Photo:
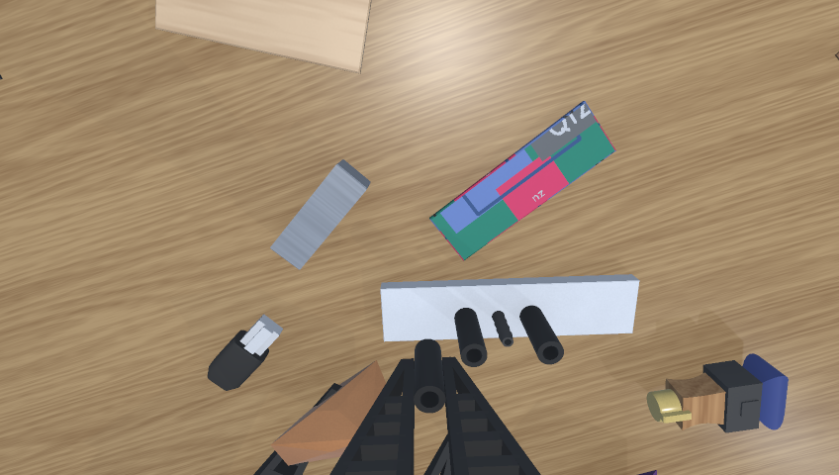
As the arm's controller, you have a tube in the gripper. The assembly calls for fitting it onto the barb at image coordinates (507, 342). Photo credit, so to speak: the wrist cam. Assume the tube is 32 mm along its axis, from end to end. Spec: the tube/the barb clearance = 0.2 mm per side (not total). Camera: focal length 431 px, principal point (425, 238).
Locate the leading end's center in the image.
(427, 350)
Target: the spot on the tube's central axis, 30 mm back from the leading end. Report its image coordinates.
(429, 396)
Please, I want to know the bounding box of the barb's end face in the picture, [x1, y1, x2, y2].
[502, 337, 513, 347]
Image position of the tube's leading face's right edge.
(440, 347)
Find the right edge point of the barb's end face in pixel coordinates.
(513, 341)
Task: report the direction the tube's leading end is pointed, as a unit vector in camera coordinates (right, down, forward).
[-0.01, -0.27, 0.96]
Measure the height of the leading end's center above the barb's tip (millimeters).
6 mm
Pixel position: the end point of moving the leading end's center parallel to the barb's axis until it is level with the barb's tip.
(427, 342)
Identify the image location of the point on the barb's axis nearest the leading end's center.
(510, 349)
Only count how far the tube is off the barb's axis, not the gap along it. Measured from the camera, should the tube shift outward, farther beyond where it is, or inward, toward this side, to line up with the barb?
Outward
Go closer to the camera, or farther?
Farther.
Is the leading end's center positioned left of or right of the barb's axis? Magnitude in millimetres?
left, 33 mm
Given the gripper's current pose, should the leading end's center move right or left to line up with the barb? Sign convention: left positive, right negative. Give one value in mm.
-33
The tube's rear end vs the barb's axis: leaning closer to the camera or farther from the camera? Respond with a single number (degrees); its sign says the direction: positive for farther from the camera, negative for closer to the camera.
-2
